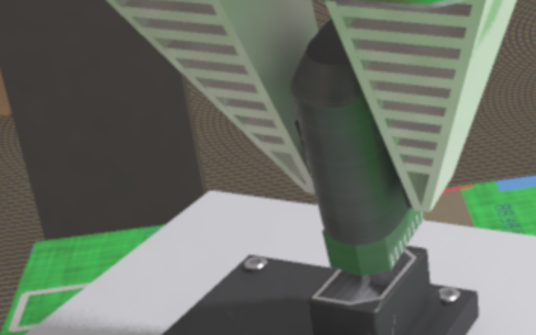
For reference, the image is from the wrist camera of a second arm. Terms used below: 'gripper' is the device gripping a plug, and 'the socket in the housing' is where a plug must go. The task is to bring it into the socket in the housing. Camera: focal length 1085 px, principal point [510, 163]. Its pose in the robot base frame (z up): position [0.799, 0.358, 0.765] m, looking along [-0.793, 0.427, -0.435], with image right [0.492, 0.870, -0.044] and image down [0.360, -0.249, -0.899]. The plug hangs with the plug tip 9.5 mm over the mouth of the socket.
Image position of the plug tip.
[382, 237]
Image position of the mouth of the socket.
[369, 272]
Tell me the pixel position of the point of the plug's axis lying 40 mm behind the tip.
[356, 91]
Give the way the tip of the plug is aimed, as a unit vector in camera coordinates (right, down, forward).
[0.04, 0.74, 0.67]
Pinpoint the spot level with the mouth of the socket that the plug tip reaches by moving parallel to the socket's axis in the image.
[386, 274]
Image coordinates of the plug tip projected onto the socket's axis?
[365, 234]
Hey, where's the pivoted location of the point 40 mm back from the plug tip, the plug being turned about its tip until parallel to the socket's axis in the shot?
[363, 61]
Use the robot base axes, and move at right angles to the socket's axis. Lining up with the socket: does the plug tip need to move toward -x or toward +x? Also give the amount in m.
-x, 0.0029 m
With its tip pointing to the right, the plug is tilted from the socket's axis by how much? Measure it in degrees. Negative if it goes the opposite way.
+3
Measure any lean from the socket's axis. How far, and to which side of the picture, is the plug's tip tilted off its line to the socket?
3° to the right
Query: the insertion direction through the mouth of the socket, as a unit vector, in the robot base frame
[0.00, 0.00, -1.00]
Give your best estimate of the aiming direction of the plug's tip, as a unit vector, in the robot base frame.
[-0.25, 0.14, -0.96]
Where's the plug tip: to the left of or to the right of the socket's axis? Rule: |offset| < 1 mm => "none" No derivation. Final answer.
Right
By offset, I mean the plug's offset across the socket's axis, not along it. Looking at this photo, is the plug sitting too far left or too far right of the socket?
It's sitting too far right.
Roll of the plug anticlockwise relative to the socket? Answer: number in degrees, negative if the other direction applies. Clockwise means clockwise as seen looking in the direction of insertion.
-3
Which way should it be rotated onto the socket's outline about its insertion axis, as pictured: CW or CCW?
CCW
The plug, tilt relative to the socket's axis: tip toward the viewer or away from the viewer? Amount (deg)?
Away, 16°
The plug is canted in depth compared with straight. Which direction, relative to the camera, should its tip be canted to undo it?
Toward the camera
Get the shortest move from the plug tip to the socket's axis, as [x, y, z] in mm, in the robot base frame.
[-2.9, -2.7, 0.0]
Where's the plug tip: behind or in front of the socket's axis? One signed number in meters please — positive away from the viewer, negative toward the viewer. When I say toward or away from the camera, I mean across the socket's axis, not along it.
-0.0018
